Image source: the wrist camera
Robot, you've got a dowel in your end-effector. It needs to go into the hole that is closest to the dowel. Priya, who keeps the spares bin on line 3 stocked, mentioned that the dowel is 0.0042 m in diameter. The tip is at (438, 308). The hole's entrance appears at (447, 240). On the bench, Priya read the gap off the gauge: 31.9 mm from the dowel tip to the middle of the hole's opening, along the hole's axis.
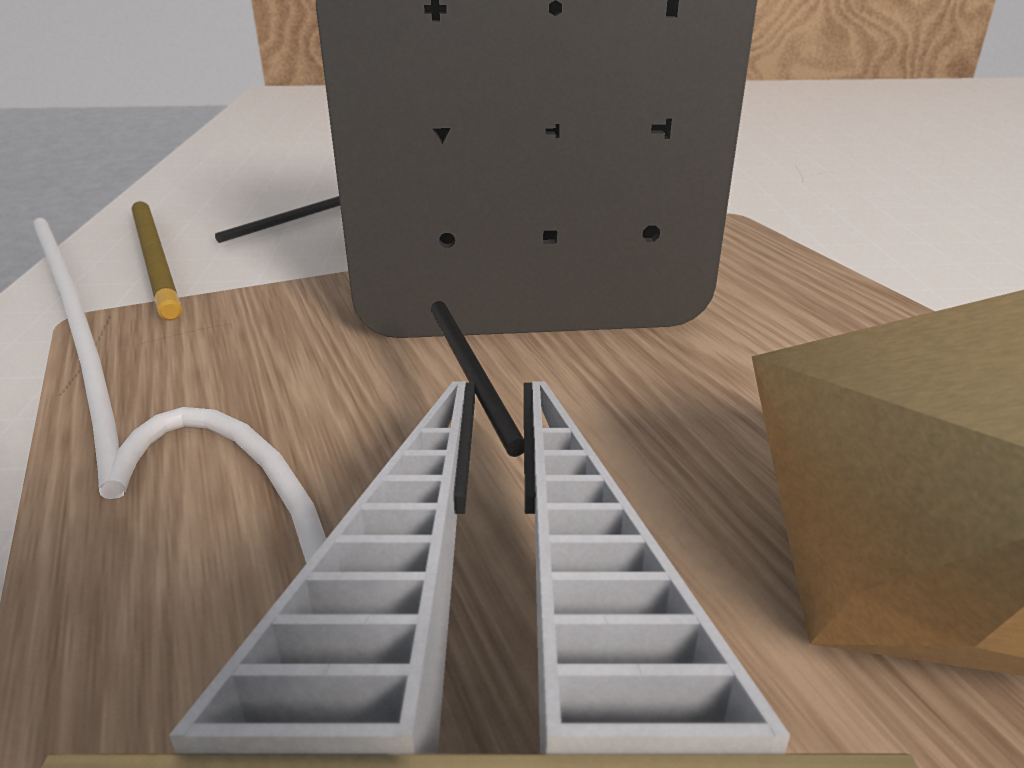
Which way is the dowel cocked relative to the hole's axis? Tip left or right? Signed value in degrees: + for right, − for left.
-13

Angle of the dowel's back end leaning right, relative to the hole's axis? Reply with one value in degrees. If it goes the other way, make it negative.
13
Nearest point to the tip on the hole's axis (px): (448, 285)

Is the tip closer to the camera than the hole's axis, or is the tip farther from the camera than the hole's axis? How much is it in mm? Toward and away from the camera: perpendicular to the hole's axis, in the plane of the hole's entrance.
6 mm farther

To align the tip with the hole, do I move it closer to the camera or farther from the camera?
Closer

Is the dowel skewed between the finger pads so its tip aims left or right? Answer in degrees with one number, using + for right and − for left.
-19
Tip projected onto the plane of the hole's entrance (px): (438, 261)
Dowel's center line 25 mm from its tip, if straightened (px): (438, 355)
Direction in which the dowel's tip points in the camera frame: [-0.32, -0.50, 0.81]
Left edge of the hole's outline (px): (438, 240)
